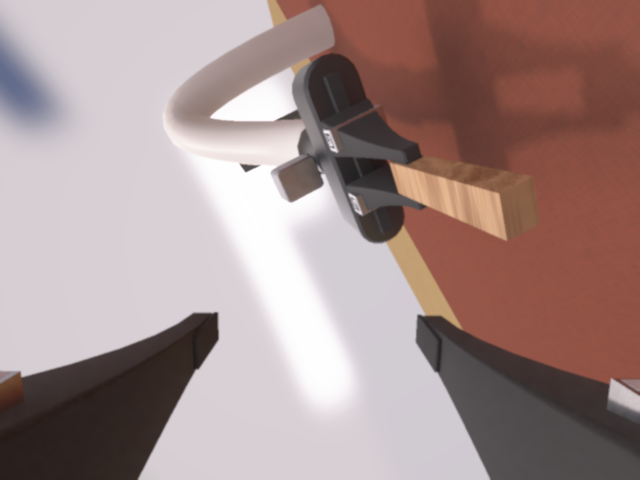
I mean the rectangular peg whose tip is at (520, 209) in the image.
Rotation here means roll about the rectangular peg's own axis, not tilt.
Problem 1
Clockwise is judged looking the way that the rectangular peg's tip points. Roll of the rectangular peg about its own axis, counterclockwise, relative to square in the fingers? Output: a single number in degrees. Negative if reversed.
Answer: 2
